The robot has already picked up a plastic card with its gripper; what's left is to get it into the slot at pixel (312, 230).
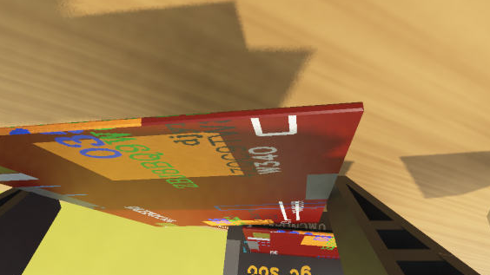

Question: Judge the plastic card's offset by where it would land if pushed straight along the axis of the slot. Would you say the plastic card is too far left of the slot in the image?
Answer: Yes
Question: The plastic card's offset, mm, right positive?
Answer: -30.9 mm
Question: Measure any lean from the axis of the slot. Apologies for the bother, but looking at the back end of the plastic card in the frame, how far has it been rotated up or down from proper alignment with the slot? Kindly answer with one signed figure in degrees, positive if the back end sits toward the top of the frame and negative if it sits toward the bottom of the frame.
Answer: -5°
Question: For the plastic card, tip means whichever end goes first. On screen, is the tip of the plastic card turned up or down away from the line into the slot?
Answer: up
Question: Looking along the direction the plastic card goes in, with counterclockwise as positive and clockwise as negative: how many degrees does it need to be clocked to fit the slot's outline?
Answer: -5°
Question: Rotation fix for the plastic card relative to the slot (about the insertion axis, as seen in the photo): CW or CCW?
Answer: CW
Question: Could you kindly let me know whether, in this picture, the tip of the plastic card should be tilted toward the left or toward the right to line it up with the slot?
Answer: The tip should be tilted toward the left.
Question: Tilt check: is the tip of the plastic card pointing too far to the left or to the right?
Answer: right
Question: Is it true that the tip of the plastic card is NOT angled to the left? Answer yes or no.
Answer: yes
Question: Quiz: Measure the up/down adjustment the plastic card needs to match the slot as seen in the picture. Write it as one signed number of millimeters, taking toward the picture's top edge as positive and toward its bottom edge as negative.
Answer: +5.0 mm
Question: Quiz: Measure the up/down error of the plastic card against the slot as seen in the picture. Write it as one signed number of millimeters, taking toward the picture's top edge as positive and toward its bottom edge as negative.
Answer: -5.0 mm
